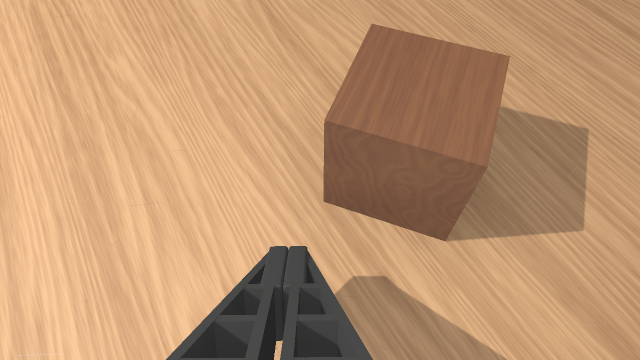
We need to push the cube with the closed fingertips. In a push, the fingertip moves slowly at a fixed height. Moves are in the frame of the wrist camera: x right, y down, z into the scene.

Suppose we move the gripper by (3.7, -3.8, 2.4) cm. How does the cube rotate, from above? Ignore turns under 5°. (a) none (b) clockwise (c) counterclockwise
a

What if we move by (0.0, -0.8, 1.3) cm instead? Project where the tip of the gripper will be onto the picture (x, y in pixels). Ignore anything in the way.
(291, 240)

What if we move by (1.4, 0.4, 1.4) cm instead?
(330, 271)
